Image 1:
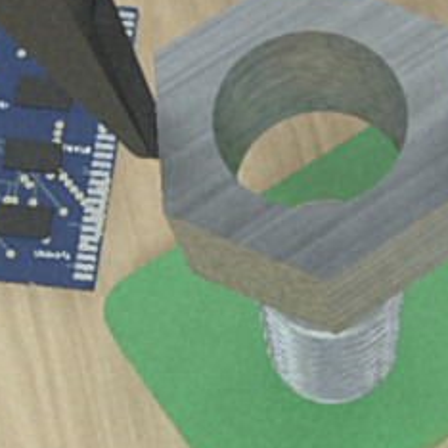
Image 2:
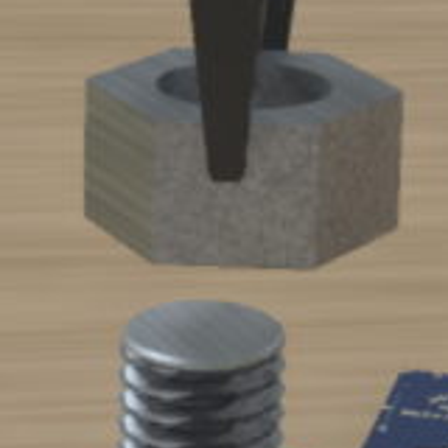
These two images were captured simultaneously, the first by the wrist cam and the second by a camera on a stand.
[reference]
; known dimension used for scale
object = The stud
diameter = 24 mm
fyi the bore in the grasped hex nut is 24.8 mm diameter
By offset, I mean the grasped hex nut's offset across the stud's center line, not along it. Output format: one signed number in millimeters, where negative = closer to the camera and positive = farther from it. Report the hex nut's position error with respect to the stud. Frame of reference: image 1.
5.0

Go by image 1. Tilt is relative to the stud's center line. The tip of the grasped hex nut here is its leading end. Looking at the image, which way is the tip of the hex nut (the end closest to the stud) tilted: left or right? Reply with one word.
right

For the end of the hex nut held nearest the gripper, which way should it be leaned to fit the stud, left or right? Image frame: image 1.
right

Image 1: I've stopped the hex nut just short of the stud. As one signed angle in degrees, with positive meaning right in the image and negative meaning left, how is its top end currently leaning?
-3.0°
